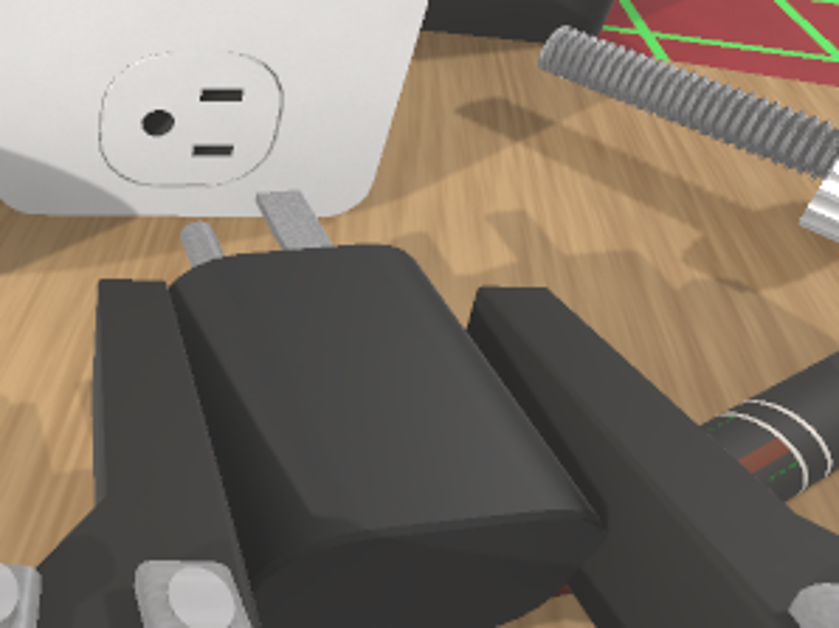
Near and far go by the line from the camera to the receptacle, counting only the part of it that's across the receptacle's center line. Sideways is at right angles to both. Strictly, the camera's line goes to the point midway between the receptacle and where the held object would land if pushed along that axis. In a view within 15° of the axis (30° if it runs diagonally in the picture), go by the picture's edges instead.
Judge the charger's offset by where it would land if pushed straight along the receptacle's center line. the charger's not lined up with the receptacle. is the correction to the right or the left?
to the left
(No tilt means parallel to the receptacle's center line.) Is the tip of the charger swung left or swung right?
It's swung left.
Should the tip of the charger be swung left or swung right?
It should be swung right.
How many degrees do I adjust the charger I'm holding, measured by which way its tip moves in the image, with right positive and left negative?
5.5°
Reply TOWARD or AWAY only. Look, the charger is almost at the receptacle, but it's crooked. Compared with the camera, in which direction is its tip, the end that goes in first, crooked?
TOWARD
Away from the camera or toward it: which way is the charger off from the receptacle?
toward
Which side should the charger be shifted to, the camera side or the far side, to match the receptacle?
The far side, 4 mm.
